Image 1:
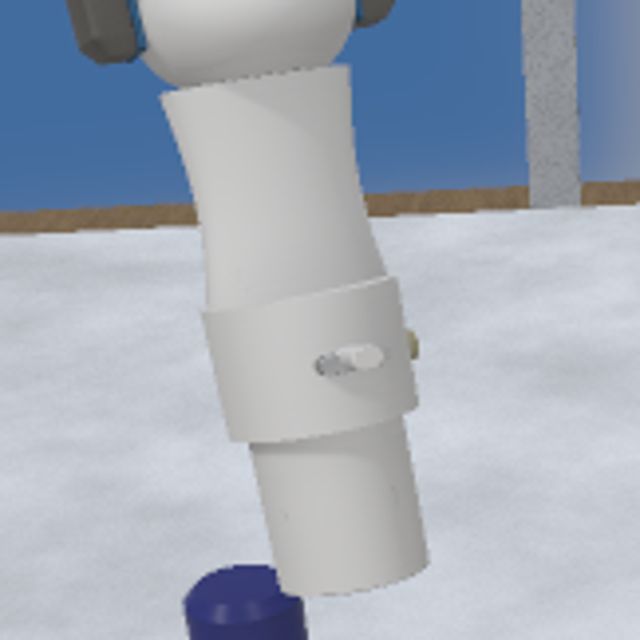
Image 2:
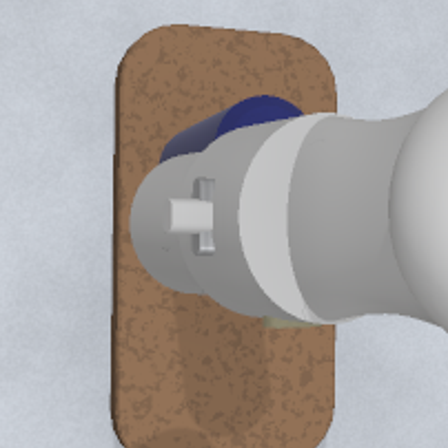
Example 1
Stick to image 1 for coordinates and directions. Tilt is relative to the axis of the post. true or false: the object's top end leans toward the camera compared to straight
false

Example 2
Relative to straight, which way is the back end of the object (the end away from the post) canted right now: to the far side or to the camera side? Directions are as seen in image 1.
Far side

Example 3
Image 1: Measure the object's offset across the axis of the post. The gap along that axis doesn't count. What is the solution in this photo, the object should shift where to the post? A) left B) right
A

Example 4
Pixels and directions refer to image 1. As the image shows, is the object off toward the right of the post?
Yes

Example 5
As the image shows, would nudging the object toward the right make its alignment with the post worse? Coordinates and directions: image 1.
Yes

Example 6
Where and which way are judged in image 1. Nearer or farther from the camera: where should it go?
farther

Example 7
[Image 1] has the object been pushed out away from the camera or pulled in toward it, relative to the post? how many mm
pulled in toward the camera, 7.6 mm

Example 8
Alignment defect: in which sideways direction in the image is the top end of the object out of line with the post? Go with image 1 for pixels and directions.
Left

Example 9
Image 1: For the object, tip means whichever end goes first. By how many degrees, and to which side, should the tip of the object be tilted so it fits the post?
4° to the left
